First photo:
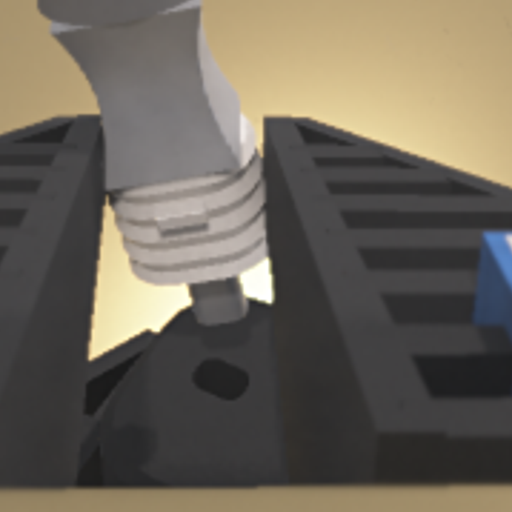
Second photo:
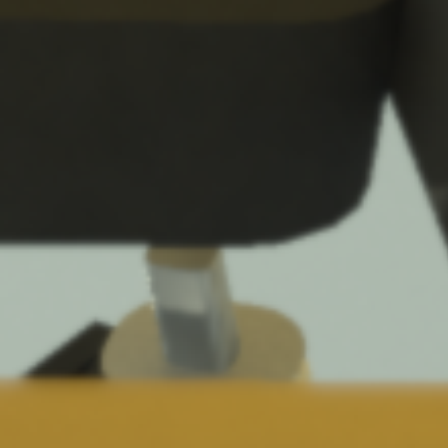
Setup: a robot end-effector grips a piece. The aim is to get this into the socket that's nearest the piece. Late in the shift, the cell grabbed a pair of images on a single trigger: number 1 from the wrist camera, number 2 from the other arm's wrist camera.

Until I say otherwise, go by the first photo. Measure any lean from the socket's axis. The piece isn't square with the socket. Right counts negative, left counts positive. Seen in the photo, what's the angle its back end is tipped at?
13°
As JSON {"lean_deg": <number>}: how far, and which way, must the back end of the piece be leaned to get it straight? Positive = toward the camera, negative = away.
{"lean_deg": 6}
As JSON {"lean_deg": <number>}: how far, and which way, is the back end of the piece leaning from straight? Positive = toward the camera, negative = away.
{"lean_deg": -6}
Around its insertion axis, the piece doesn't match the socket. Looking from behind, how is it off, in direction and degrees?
Counter-clockwise by 29°
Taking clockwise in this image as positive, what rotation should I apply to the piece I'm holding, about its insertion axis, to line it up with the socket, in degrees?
+29°
